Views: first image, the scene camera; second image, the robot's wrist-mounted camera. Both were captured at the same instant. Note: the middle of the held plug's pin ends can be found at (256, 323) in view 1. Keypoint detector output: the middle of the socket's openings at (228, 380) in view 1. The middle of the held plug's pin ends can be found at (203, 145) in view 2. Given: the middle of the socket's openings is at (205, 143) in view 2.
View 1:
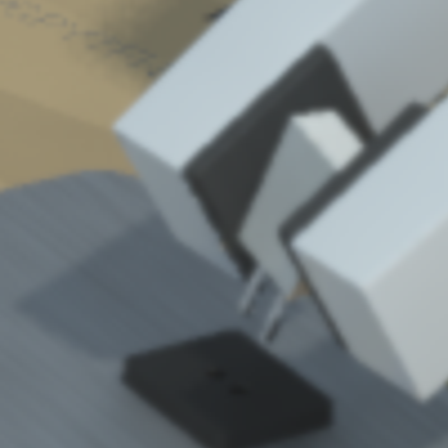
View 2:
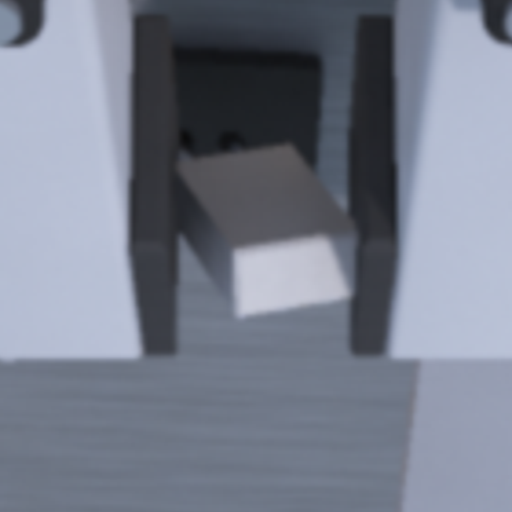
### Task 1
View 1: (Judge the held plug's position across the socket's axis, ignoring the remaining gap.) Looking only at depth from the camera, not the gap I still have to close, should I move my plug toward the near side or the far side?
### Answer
Toward the near side.
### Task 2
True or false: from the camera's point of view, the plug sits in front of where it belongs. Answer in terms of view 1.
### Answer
False
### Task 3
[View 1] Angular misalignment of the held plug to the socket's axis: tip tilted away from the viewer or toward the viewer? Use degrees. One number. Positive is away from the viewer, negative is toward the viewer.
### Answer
9
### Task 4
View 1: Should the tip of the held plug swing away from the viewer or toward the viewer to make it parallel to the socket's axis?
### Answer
Toward
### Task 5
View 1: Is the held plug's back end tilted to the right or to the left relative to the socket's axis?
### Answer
Right
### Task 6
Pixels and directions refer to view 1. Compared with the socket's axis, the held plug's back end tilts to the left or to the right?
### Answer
Right
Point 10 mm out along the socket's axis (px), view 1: (233, 278)
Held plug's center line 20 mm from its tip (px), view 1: (337, 147)
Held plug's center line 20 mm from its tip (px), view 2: (296, 271)
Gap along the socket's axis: 4.8 mm
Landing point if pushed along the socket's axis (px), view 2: (204, 108)
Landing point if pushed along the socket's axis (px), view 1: (253, 372)
